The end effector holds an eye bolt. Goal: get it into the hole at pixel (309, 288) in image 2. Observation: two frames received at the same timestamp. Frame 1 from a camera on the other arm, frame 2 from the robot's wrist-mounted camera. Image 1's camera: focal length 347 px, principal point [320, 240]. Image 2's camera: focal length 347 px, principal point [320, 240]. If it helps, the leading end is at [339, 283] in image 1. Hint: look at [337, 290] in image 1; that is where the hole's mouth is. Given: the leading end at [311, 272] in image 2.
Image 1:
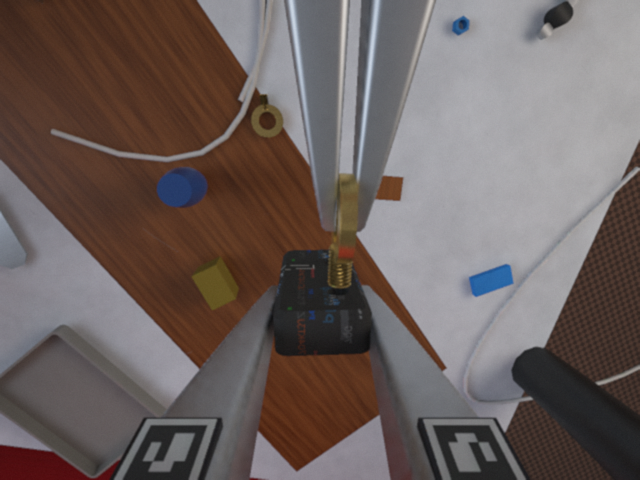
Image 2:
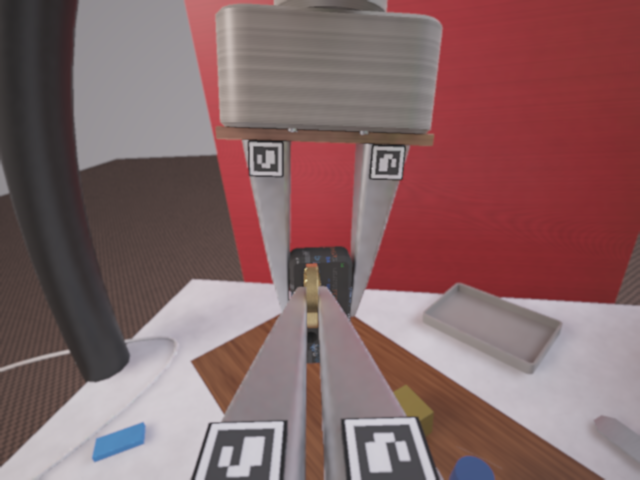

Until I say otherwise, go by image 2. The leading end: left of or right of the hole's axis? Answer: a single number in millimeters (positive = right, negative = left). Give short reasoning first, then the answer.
Leading end at [311, 272], hole at [309, 288]
Gap along the axis ≈ 9.3 mm
Pushed straight in, it lands at [311, 264]
Its miss has a component of 3.7 px right
Scale that way ≈ 1.84 px/mm
Offset = 3.7 / 1.84 = 2.0 mm
Final answer: 2.0
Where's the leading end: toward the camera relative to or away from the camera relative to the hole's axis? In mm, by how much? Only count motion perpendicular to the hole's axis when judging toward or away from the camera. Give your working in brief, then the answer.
Image 2: leading end at [311, 272], hole at [309, 288]
Image 1: leading end at [339, 283], hole at [337, 290]
Let g be the gap along the axis, d the offset away from image 2's camera, and s the offset to the right in image 2
s ≈ 2.0 mm
In image 2 it looks -7.8 mm out along the axis: 0.5 g + 0.86 d - 0.01 s = -7.8
In image 1 it looks 2.4 mm out along the axis: 0.91 g + 0.41 d - 0.07 s = 2.4
Solving: g = 9.3 mm, d = -14.5 mm
Final answer: Toward, 14.5 mm
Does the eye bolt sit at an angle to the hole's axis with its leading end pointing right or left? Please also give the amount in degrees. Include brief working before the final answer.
Leading end at [311, 272]
30 mm back along its center line: [312, 304]
If it were straight, that would be at [315, 304]
The difference has a component of 2.8 px left
At about 2.31 px/mm, that's 2.8 / 2.31 = 1.2 mm
Its rear end leans asin(1.2 / 30) = 2° that way, so its leading end points right
Final answer: Right, 2°
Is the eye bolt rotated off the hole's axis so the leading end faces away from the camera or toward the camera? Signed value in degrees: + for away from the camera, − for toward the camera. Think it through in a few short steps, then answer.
If it were straight, the eye bolt would be seen about 28° from end-on
It's seen about 27° from end-on
Its rear end leans 28 - 27 = 1° toward the camera, so its leading end points away from the camera
Final answer: 1
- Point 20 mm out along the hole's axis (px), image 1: [338, 241]
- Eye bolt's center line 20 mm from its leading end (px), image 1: [342, 226]
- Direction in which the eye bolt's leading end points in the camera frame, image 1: [-0.04, 0.96, 0.29]
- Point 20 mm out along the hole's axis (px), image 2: [311, 308]
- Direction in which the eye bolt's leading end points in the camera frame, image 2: [-0.03, -0.37, 0.93]
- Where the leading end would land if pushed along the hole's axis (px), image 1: [338, 308]
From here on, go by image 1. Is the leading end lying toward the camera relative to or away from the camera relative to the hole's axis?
Toward
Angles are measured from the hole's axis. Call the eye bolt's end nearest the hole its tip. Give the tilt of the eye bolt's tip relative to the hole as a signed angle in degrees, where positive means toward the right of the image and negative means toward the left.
-2°
